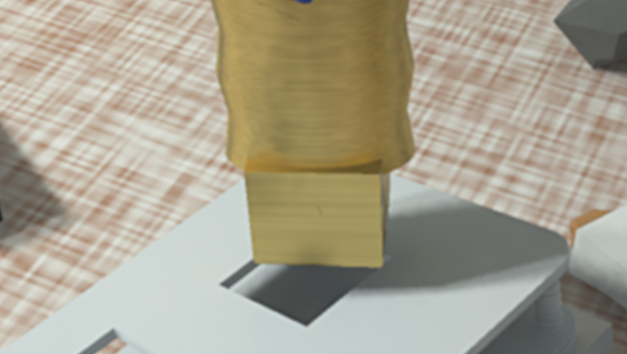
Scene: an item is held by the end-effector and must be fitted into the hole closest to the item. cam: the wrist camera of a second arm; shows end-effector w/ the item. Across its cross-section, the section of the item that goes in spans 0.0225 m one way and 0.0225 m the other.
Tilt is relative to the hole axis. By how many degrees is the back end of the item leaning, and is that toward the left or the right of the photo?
6°, toward the right.
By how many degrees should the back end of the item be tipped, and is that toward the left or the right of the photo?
6°, toward the left.
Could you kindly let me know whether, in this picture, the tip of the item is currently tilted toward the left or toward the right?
The tip is tilted toward the left.
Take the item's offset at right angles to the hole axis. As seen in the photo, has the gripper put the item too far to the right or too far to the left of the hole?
It has put it too far to the right.
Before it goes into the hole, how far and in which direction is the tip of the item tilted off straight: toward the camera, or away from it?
4° away from the camera
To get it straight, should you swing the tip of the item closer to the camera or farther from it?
closer
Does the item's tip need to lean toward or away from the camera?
It needs to lean toward the camera.
